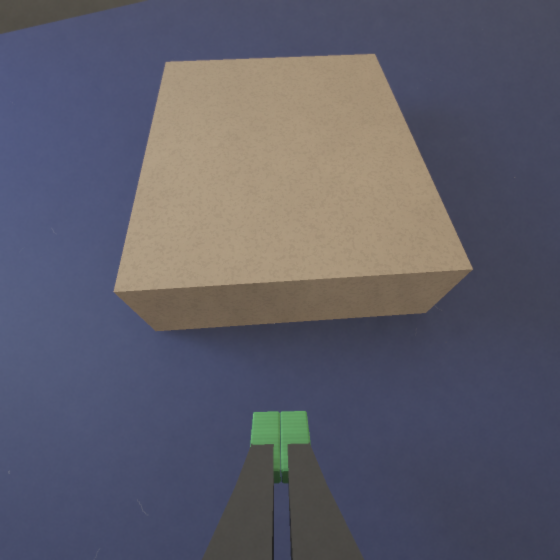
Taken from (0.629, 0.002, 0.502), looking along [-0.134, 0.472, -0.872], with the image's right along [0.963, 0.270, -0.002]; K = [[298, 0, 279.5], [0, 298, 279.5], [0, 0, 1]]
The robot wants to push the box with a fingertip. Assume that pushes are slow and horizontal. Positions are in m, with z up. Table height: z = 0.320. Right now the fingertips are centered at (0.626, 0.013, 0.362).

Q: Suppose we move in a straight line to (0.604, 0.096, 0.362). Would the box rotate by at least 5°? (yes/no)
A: no

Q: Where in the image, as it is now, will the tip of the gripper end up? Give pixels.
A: (281, 251)

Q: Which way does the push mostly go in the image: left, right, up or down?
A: up
